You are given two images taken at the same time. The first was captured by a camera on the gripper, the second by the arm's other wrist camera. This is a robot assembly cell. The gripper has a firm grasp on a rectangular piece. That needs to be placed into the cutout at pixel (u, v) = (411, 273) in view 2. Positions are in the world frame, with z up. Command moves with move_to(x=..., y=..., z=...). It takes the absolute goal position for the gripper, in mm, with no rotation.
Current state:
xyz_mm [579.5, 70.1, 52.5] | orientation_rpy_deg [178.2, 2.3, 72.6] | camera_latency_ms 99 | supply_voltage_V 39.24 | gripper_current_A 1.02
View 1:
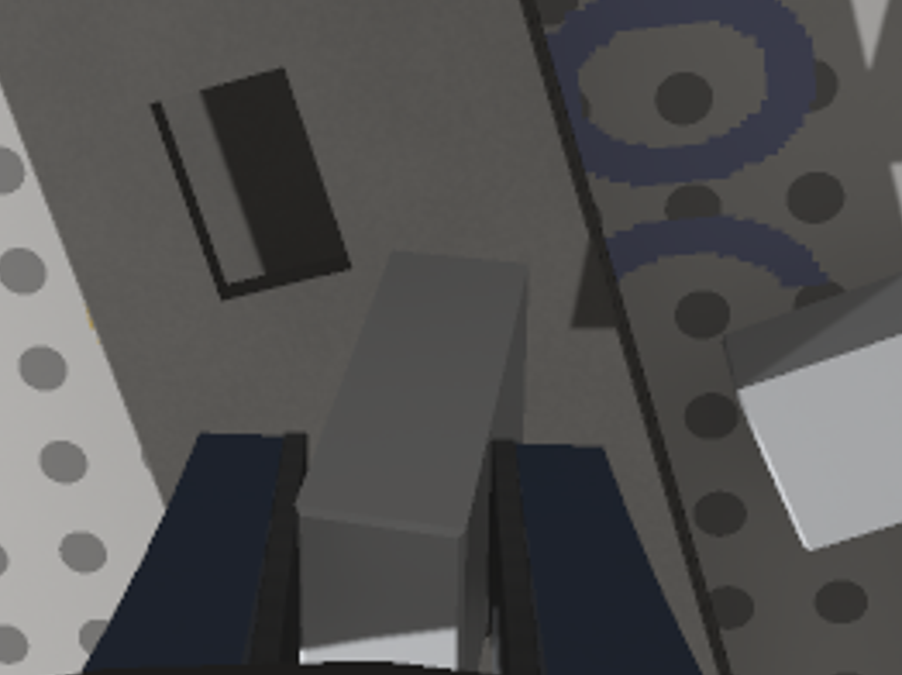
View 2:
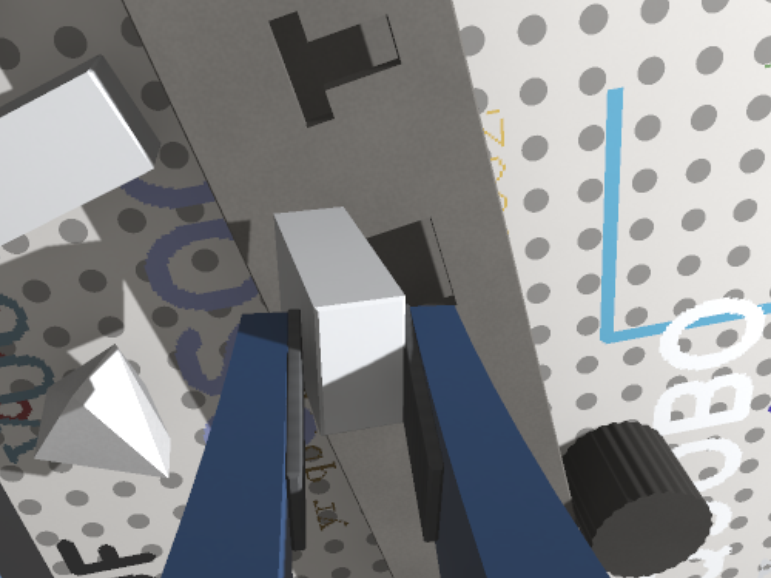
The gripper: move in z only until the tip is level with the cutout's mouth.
move_to(x=579.5, y=70.1, z=41.2)

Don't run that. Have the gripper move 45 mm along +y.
move_to(x=579.5, y=115.1, z=52.5)
